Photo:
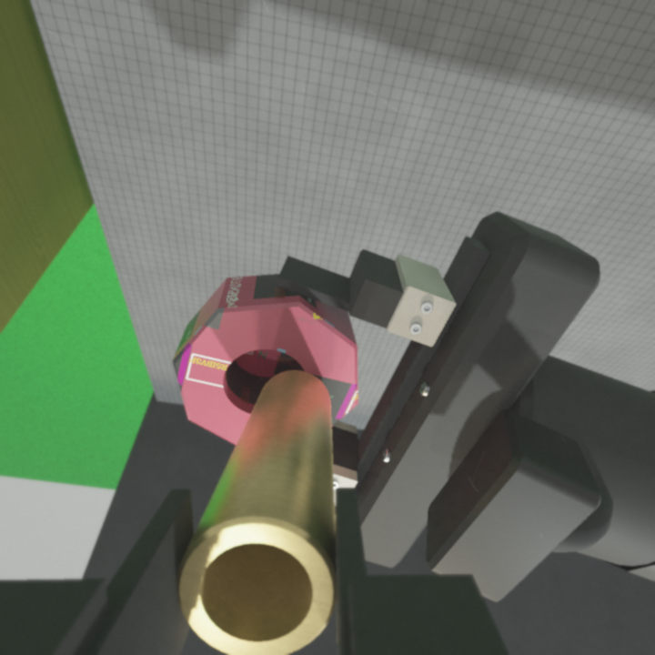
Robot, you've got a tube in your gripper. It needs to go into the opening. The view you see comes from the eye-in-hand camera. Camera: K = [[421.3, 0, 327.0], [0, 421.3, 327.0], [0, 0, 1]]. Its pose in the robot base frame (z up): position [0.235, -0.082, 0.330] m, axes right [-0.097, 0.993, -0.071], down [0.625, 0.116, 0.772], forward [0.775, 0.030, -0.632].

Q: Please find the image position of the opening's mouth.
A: (265, 384)
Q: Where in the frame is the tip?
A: (294, 405)
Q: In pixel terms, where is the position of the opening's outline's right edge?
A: (307, 384)
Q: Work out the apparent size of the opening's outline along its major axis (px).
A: 84
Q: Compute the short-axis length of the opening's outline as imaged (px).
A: 66
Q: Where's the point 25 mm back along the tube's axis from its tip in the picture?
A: (288, 434)
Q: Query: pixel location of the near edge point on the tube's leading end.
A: (297, 370)
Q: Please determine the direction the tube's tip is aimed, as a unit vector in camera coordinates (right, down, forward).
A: [0.00, -0.17, 0.99]
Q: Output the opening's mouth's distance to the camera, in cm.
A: 15.1 cm
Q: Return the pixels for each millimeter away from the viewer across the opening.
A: 2.3
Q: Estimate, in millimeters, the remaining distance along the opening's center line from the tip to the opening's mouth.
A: 4.7 mm
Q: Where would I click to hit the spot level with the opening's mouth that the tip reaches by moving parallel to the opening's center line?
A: (294, 396)
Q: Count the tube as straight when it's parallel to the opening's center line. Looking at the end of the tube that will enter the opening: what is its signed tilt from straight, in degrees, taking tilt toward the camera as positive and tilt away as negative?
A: -20°
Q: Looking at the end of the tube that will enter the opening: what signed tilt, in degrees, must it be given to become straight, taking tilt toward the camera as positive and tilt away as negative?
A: 20°
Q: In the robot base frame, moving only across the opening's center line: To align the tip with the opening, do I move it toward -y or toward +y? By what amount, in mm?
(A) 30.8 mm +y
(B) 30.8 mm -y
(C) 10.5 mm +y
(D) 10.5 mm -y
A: D
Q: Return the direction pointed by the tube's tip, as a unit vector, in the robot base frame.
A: [0.66, 0.01, -0.75]
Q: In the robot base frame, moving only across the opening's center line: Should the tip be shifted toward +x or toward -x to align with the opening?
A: -x
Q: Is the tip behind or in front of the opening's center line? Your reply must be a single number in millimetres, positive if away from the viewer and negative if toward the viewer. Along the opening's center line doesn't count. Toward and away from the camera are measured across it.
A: +5.5
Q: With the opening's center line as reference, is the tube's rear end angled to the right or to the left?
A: Left
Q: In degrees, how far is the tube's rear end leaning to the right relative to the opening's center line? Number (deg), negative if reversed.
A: -6
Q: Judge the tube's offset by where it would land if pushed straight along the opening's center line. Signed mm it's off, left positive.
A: -10.4 mm
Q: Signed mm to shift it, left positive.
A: 10.4 mm
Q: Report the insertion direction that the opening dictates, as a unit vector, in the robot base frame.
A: [0.36, -0.12, -0.92]
